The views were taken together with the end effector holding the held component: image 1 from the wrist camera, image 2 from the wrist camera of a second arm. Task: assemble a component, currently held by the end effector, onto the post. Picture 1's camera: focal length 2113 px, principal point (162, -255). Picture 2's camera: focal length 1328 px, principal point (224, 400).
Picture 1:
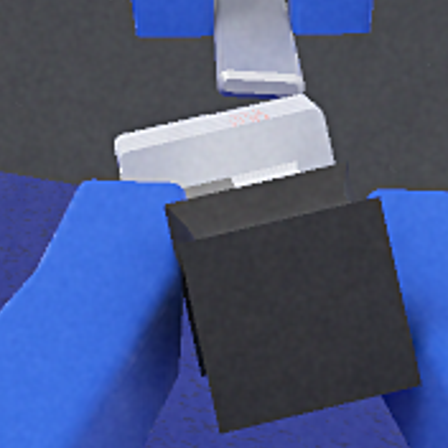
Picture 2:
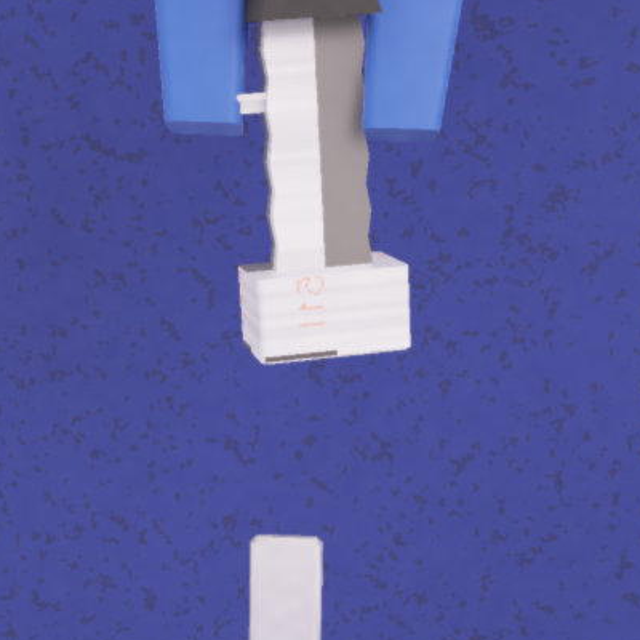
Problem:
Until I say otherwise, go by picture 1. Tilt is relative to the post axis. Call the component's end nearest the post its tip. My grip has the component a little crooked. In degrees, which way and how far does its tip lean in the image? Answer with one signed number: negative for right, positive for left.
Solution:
5°
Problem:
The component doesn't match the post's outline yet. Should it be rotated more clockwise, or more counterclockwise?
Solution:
It should be rotated more clockwise.
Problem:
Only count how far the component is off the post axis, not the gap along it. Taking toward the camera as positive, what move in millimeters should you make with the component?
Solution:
2.1 mm
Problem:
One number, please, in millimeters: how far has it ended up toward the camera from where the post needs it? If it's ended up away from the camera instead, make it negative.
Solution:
-2.1 mm
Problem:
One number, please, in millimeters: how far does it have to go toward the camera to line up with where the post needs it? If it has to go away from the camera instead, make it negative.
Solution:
+2.1 mm
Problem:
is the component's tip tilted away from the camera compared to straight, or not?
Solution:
yes
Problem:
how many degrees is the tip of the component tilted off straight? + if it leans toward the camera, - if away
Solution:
-7°
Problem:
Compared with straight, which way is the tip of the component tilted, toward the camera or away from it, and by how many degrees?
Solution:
Away from the camera, 7°
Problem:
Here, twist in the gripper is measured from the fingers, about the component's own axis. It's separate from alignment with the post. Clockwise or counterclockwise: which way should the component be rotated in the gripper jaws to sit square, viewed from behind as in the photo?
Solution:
Clockwise
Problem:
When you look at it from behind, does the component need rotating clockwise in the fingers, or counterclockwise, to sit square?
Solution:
clockwise
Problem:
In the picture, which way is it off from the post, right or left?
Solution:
left
